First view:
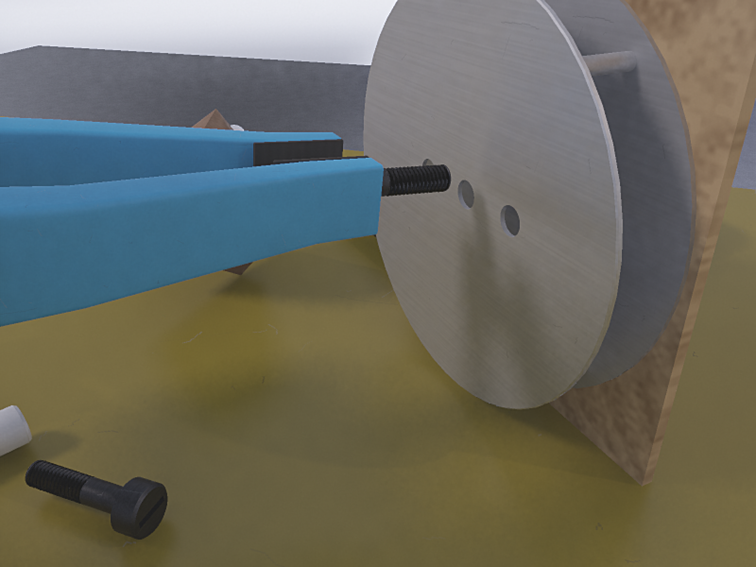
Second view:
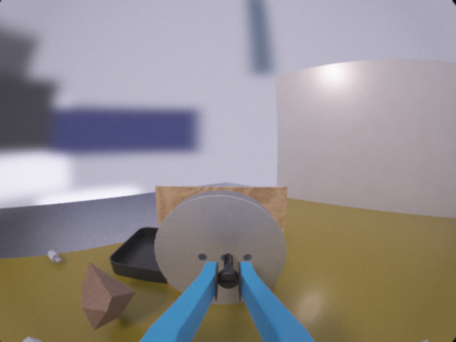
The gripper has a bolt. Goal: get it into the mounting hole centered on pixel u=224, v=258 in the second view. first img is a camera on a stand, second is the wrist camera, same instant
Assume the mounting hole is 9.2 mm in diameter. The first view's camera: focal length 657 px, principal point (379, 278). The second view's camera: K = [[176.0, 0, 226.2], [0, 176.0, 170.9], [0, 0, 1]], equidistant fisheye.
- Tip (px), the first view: (444, 178)
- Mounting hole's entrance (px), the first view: (465, 194)
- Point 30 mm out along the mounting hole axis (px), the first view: (378, 212)
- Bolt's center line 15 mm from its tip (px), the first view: (399, 181)
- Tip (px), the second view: (228, 256)
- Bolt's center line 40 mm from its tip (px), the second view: (228, 280)
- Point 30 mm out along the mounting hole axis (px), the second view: (224, 276)
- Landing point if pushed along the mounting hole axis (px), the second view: (228, 251)
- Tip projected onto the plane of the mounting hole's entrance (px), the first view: (473, 172)

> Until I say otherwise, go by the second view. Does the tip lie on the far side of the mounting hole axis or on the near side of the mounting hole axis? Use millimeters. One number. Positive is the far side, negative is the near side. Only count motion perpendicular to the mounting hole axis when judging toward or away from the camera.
-8

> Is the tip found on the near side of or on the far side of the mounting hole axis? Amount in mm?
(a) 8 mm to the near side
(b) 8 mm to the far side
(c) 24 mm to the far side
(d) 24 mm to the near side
a

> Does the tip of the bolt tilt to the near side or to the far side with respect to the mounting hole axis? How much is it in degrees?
Far side, 6°

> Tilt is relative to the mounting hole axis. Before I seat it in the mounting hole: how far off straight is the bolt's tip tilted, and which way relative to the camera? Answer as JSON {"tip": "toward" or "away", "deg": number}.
{"tip": "away", "deg": 6}

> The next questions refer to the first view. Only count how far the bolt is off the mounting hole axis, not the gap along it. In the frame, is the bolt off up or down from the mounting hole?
up

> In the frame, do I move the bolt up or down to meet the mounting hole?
down
